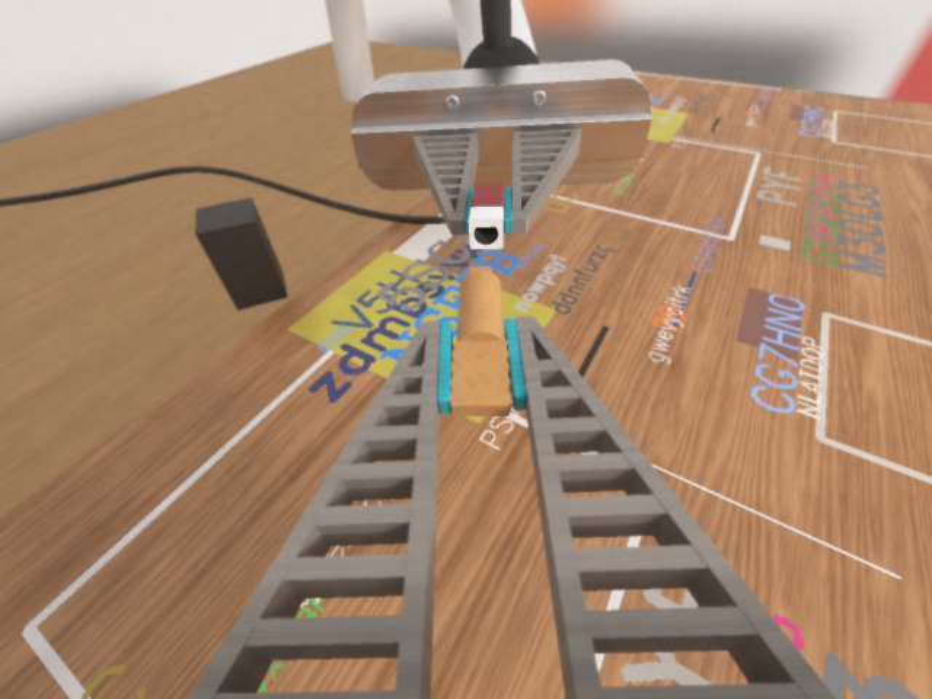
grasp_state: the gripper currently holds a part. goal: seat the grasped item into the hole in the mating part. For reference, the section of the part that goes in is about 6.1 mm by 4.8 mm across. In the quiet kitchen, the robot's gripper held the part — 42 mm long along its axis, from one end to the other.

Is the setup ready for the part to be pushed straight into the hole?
No. Tilt the part's back end 4 deg left and 3 deg toward the camera, pivoting on its tip. Shift the part 0.6 mm right and 2.2 mm toward the camera. Then slide it straight in.
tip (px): (480, 272)
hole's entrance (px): (486, 234)
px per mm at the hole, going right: 3.6
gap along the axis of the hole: 15.4 mm
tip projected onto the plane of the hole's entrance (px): (483, 240)
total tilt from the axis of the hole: 5 deg
